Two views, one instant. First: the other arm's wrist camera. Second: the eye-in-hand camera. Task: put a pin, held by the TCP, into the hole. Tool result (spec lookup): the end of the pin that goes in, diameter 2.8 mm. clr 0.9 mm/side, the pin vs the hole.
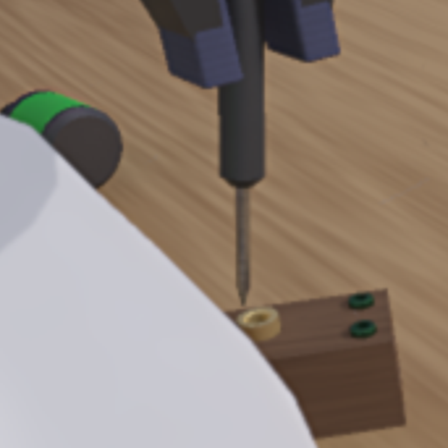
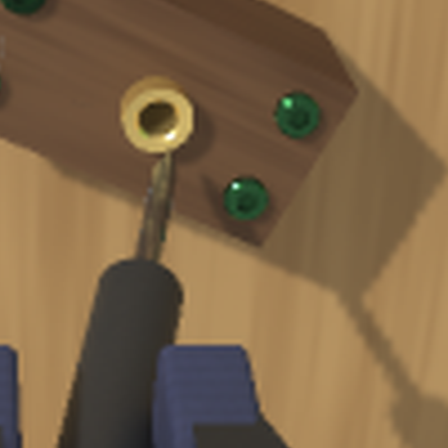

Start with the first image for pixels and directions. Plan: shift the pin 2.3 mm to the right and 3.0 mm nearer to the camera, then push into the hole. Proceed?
Not yet. Tilt the pin's rear end 11 degrees to the left and 10 degrees nearer to the camera, pivoting on its tip. Then make that move, and guide it straight in.
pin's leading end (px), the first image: (243, 306)
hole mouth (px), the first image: (257, 317)
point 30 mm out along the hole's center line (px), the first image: (228, 177)
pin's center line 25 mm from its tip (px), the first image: (242, 182)
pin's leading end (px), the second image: (169, 154)
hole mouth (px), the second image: (158, 120)
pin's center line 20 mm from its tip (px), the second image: (147, 256)
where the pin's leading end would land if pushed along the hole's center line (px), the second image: (167, 148)
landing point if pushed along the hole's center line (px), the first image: (244, 312)
